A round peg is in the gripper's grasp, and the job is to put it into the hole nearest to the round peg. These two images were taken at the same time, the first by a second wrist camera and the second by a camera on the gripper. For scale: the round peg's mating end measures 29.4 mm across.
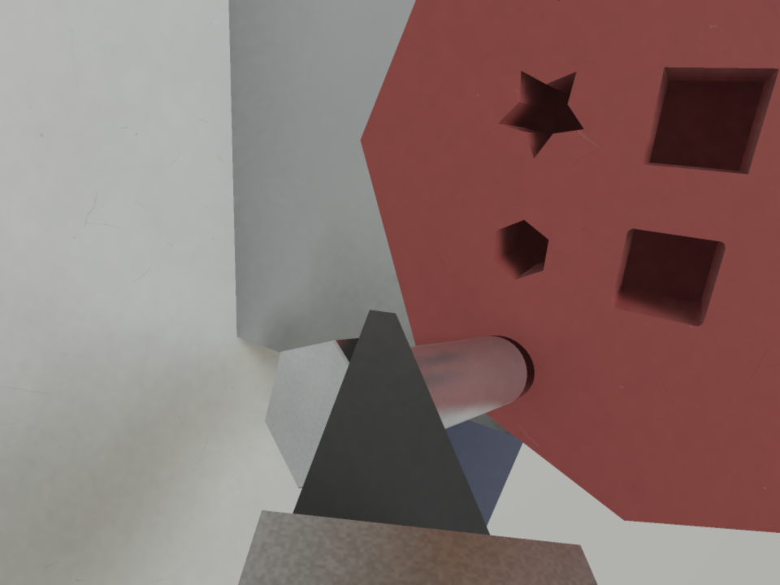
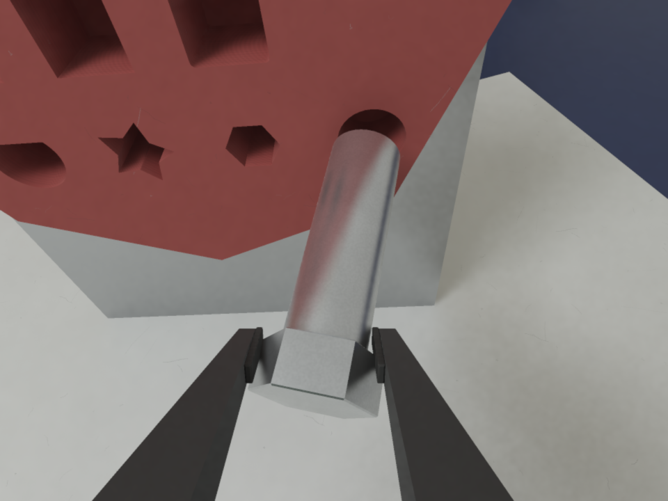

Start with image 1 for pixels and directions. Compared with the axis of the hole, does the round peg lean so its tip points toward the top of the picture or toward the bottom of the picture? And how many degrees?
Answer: 13° down
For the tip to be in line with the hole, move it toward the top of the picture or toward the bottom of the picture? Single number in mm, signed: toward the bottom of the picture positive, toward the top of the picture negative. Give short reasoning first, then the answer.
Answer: Tip at [493, 370], hole at [500, 368]
Gap along the axis ≈ 11.0 mm
Pushed straight in, it lands at [501, 361]
Its miss has a component of 6.5 px toward the top of the picture
Scale that way ≈ 2.08 px/mm
Offset = 6.5 / 2.08 = 3.1 mm
Answer: +3.1
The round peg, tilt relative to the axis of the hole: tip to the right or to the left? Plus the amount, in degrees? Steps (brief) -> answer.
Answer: Tip at [493, 370]
50 mm back along its center line: [429, 387]
If it were straight, that would be at [445, 424]
The difference has a component of 19.6 px to the left
At about 2.75 px/mm, that's 19.6 / 2.75 = 7.1 mm
Its tail end leans asin(7.1 / 50) = 8° that way, so its tip points to the right
Answer: 8° right
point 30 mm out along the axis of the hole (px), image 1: [476, 395]
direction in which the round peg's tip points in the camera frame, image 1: [0.61, 0.01, 0.80]
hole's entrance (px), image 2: [371, 139]
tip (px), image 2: [365, 155]
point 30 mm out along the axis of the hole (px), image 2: [375, 185]
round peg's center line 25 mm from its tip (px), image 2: [355, 201]
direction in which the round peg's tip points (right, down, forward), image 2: [0.20, -0.86, 0.47]
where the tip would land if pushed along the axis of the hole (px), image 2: [364, 139]
